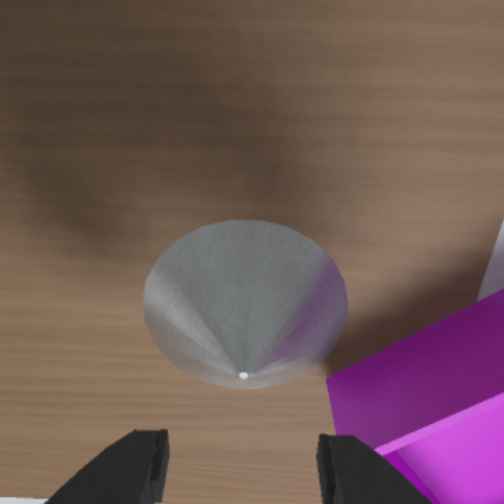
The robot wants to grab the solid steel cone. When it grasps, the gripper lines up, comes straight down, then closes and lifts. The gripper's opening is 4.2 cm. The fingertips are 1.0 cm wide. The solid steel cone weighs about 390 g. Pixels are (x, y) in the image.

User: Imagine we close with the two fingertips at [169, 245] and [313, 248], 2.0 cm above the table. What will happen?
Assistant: The fingers miss it, and close on air.
